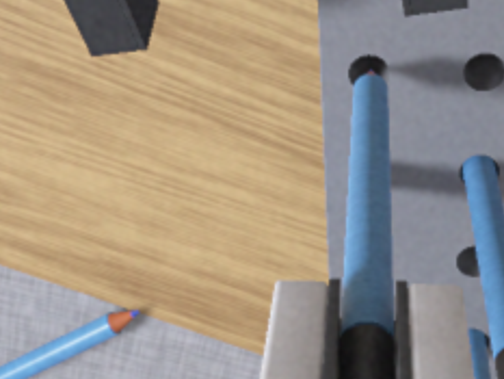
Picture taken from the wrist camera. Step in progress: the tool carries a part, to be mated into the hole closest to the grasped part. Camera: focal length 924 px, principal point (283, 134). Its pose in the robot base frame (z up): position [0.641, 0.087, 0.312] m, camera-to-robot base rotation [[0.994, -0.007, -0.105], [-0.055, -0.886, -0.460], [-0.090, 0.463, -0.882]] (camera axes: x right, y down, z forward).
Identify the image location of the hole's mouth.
(369, 73)

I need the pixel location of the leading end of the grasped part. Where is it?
(371, 72)

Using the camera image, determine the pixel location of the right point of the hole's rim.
(389, 74)

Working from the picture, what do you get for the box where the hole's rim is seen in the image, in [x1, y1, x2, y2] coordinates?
[348, 54, 389, 92]

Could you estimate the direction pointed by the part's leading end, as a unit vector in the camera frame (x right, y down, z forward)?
[0.09, -0.46, 0.88]

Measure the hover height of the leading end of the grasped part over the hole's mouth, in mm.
4.4

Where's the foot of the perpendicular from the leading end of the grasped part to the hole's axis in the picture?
(368, 79)

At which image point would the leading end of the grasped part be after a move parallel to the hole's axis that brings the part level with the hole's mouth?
(371, 66)

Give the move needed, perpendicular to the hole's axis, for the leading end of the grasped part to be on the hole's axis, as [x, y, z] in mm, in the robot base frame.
[-0.7, -2.5, 0.0]

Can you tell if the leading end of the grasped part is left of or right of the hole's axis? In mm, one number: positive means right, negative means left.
0.6

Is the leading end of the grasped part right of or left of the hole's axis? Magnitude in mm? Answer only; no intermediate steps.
0.6 mm right

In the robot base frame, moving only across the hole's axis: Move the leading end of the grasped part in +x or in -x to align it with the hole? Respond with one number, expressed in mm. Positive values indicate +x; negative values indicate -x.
-0.7

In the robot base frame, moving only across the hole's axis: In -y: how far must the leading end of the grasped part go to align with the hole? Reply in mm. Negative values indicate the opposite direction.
2.5

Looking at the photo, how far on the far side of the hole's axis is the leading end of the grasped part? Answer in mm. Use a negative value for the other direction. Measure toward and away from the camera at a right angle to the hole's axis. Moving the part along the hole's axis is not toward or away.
-2.5

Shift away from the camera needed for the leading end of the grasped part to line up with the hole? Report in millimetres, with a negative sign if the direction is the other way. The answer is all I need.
2.5

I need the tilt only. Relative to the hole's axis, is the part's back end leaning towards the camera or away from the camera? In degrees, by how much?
0 deg

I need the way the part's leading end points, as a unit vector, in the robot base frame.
[0.00, 0.00, -1.00]

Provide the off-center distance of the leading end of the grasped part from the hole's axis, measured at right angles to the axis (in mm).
2.6

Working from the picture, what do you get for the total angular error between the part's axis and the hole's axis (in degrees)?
0
